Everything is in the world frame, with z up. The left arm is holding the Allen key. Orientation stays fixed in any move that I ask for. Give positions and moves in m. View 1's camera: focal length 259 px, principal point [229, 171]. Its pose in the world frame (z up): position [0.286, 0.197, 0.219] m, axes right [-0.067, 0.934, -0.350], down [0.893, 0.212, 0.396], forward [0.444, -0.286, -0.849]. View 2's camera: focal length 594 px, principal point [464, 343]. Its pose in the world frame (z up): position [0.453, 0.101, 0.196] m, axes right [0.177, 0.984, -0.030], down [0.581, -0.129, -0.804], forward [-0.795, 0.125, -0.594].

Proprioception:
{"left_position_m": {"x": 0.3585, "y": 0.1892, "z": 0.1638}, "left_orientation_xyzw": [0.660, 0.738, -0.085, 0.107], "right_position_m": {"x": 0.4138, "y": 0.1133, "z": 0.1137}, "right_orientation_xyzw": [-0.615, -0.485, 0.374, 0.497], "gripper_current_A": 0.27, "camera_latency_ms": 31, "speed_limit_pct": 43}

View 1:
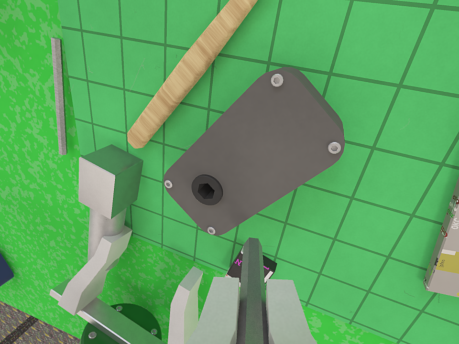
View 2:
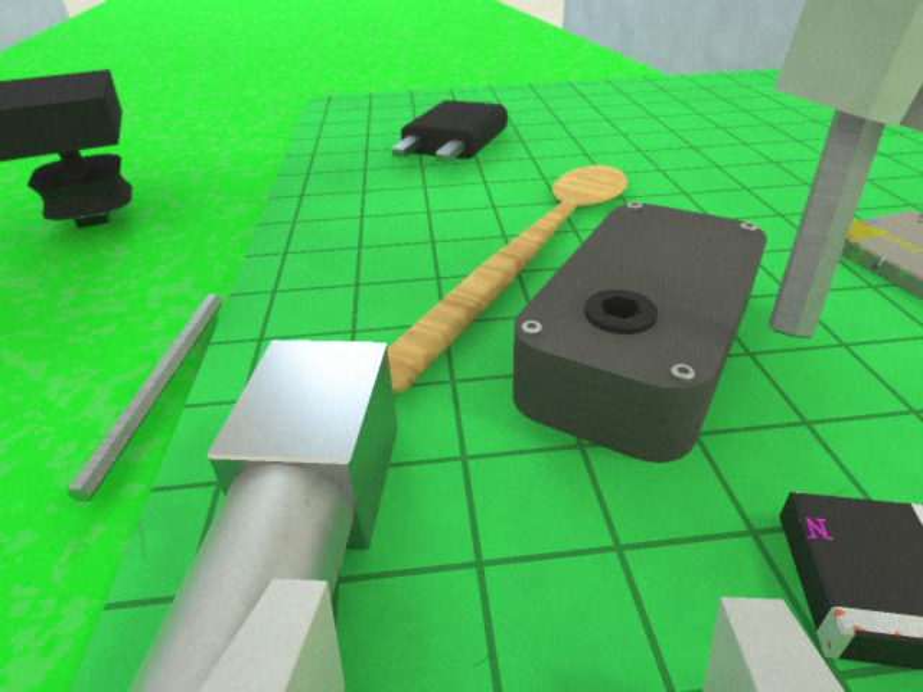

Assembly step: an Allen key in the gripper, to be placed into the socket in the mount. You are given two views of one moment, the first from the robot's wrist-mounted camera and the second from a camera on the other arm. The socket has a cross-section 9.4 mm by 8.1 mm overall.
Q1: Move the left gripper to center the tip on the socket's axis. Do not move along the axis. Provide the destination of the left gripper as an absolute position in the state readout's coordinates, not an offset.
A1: {"x": 0.3380, "y": 0.1629, "z": 0.1638}
